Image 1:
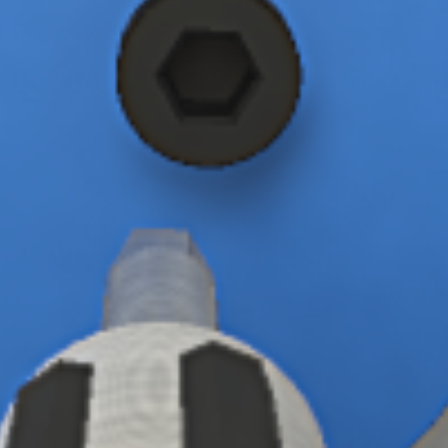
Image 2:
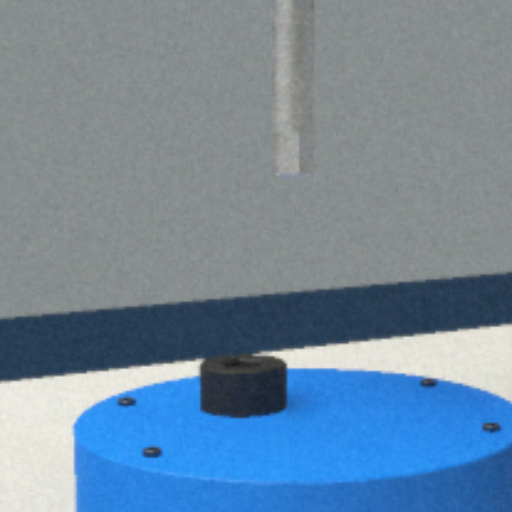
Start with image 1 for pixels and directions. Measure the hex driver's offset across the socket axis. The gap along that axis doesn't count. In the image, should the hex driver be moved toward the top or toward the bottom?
Top
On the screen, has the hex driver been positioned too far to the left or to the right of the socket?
It has been positioned too far to the left.
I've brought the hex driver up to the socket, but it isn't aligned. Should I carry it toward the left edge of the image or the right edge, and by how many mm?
The right edge, 5.3 mm
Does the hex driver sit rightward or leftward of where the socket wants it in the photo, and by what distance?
Leftward, 5.3 mm
